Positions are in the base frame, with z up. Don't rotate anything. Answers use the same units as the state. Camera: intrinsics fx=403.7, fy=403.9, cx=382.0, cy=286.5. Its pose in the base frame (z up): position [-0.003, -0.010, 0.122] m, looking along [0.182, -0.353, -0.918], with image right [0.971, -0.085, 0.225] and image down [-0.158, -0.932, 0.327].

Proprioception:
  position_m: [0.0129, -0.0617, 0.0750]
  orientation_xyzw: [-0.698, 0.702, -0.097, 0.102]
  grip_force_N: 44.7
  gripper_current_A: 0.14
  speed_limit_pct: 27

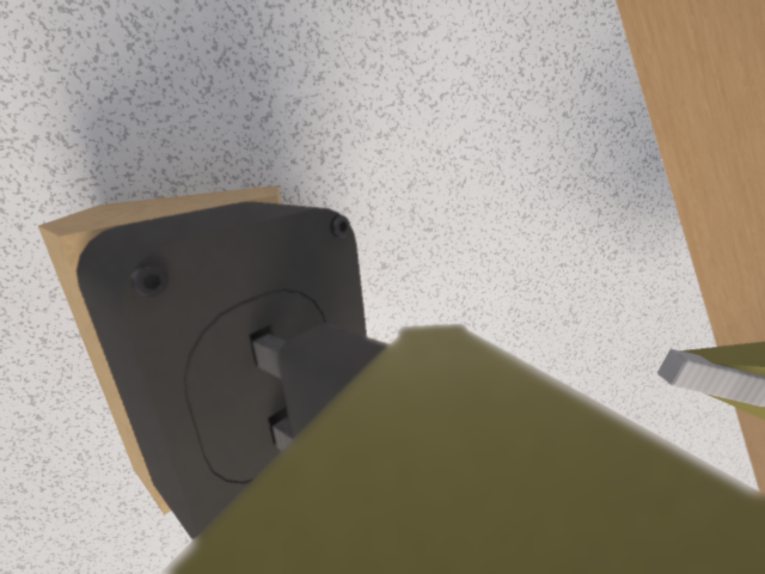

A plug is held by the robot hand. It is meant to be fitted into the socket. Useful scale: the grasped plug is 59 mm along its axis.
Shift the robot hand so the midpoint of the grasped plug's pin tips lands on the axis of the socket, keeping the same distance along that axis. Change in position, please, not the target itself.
[0.0010, 0.0001, -0.0007]
